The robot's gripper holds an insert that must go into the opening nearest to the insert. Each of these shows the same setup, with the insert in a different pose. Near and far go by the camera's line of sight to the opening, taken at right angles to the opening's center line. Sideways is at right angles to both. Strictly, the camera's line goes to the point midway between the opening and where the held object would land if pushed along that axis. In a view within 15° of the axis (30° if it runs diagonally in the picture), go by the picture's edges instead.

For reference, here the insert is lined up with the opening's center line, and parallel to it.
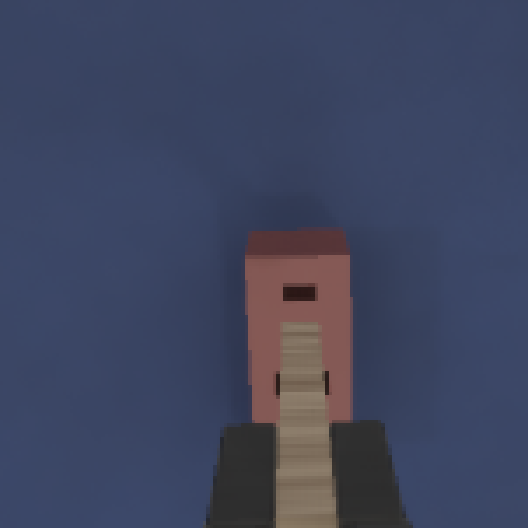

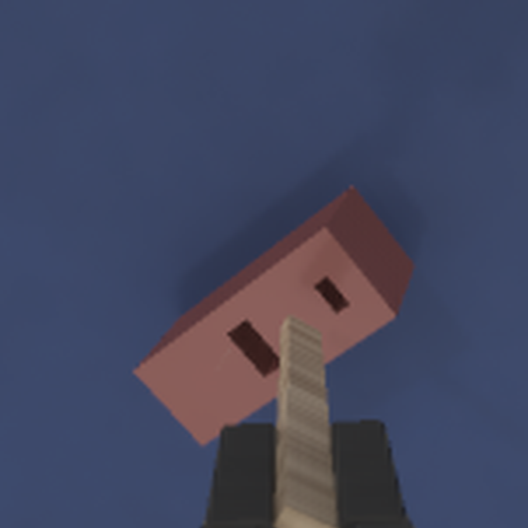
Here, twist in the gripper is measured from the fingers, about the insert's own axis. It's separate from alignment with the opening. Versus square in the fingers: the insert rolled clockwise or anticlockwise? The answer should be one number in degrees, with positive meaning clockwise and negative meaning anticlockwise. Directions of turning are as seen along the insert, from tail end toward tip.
30

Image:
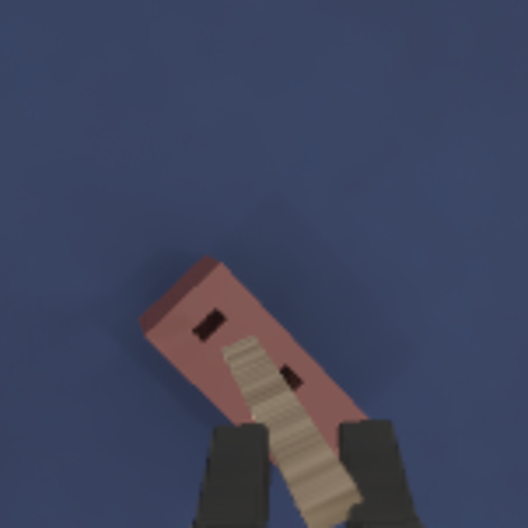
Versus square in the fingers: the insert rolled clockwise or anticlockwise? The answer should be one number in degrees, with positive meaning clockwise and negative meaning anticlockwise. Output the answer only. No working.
-20
